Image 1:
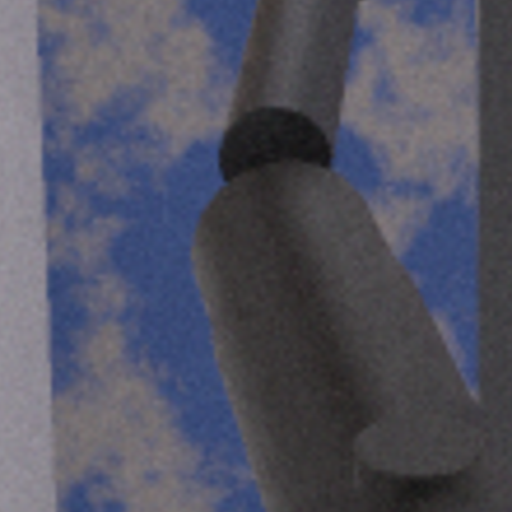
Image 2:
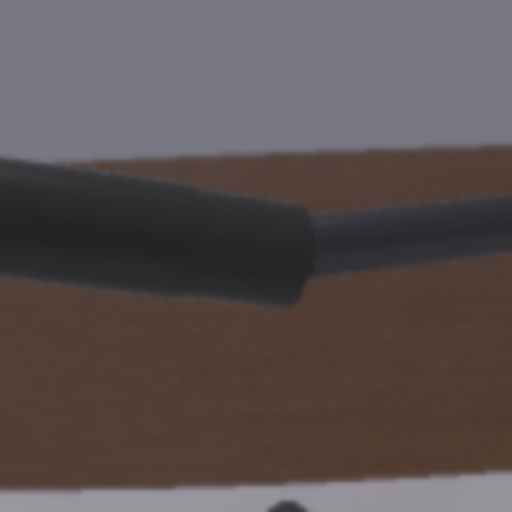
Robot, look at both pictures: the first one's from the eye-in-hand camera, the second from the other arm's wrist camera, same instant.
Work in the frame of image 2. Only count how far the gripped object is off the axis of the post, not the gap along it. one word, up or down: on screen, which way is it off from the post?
down
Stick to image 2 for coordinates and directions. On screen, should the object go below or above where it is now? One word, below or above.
above
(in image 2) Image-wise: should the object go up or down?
Up
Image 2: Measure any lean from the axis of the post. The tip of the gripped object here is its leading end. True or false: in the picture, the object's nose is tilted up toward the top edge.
False
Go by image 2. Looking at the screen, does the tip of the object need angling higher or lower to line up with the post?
Higher
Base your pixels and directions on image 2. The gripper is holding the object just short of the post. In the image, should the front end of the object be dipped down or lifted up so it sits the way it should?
up
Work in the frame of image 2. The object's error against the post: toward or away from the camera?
Toward
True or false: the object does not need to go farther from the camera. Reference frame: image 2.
False
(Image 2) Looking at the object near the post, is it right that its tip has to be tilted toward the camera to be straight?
Yes
